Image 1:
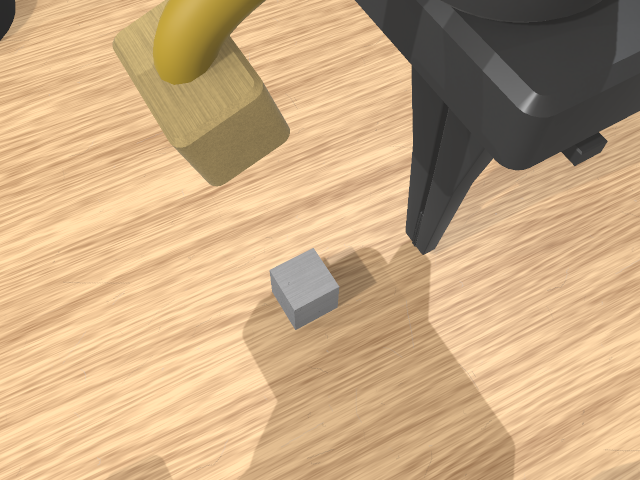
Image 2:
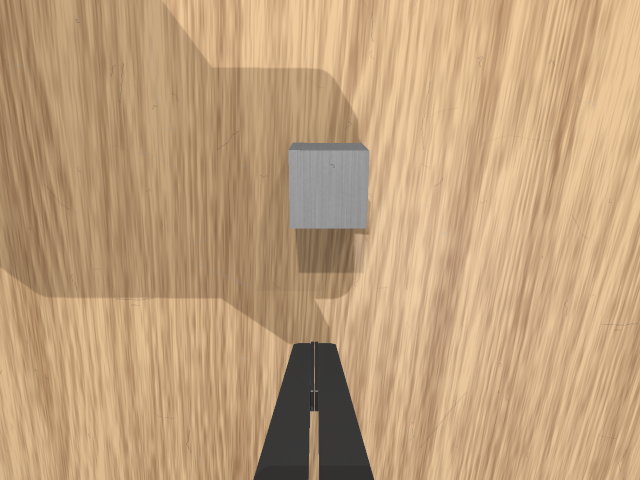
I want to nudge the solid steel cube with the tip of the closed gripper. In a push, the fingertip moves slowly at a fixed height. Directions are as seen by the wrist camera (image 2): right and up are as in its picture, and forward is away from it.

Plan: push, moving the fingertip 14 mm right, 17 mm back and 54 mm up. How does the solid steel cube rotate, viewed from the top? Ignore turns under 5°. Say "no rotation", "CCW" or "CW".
CCW

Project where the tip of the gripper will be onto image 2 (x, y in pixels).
(357, 191)

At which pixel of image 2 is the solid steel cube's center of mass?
(327, 183)

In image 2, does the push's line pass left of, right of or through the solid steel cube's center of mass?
Right of it

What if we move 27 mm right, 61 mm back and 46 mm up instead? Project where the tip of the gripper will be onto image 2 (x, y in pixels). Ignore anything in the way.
(438, 206)
